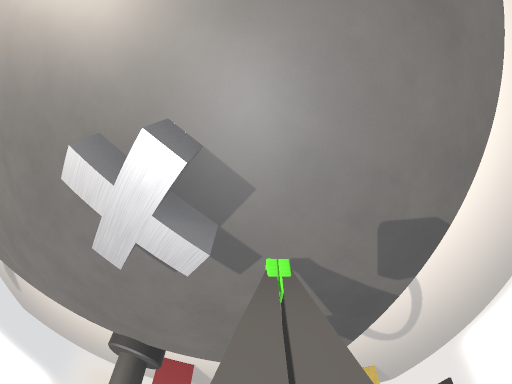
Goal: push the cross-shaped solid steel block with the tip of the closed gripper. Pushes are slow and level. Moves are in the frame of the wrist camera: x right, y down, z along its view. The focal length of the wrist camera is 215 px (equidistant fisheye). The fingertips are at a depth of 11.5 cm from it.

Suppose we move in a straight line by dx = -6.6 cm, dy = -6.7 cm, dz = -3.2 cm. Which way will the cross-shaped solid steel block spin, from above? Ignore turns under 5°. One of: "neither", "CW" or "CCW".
CCW

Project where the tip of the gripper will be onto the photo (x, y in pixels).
(135, 133)

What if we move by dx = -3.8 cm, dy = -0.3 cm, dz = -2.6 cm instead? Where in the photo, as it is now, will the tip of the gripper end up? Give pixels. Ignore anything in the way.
(198, 274)

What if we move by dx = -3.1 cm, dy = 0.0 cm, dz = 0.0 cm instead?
(221, 263)
